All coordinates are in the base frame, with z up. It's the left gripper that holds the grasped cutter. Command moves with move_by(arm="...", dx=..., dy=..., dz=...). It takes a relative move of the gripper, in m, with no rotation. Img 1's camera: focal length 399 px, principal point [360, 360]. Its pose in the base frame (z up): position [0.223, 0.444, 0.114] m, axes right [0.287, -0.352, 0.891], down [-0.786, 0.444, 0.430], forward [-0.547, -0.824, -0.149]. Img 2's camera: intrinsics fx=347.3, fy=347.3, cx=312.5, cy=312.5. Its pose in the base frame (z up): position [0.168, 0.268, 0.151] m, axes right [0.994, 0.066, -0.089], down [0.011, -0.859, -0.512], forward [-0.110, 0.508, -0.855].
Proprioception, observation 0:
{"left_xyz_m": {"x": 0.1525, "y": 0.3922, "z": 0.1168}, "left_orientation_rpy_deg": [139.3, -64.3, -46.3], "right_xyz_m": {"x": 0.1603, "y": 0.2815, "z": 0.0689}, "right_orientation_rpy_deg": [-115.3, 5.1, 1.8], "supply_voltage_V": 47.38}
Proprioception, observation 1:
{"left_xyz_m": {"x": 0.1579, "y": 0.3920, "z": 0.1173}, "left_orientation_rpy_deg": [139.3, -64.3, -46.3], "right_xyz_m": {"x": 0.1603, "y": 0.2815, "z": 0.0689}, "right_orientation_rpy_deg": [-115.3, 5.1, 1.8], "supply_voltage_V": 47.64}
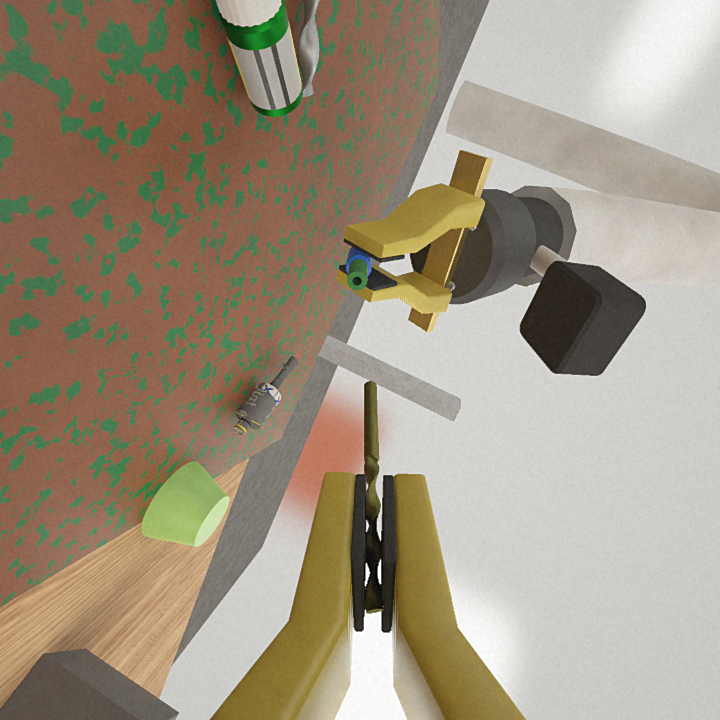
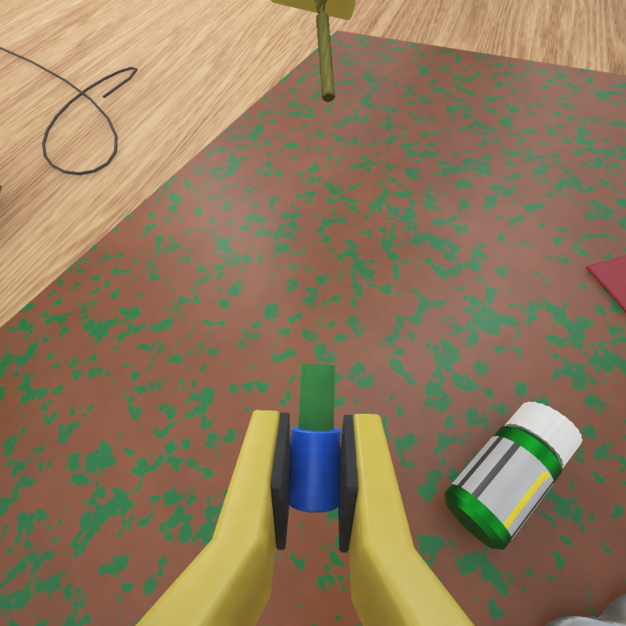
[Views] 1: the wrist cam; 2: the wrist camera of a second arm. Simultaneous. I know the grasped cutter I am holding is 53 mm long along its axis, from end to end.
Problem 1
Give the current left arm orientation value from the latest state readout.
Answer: [139.3, -64.3, -46.3]
